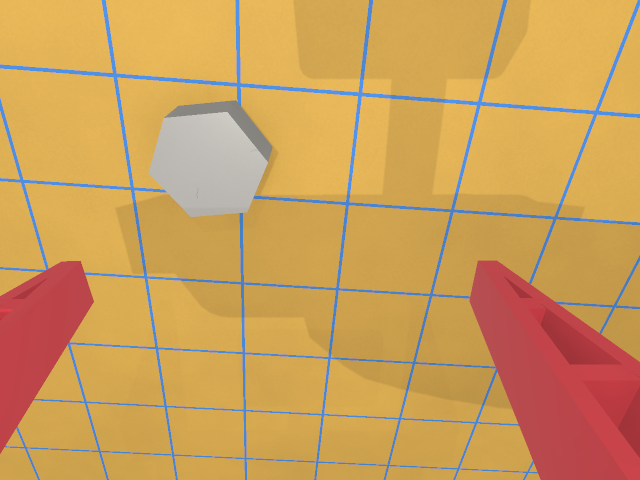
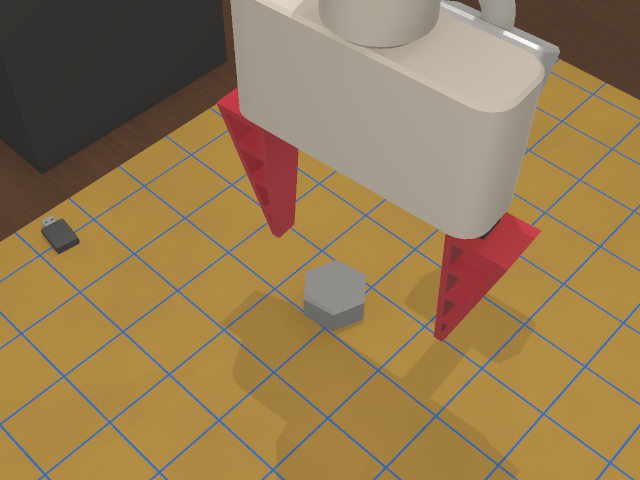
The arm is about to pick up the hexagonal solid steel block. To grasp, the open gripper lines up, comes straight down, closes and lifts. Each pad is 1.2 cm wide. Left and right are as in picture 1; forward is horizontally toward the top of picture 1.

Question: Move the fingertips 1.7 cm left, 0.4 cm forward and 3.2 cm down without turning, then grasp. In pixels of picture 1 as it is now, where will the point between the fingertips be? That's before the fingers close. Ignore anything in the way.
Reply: [231, 206]

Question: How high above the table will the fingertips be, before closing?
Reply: 2.3 cm

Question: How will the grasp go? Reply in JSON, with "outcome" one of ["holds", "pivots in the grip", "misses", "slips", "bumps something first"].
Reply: {"outcome": "misses"}

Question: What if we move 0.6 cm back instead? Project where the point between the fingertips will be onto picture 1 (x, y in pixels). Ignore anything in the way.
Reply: [281, 301]

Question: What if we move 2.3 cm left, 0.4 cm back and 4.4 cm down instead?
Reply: [222, 212]

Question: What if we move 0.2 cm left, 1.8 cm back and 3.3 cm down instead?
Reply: [283, 267]
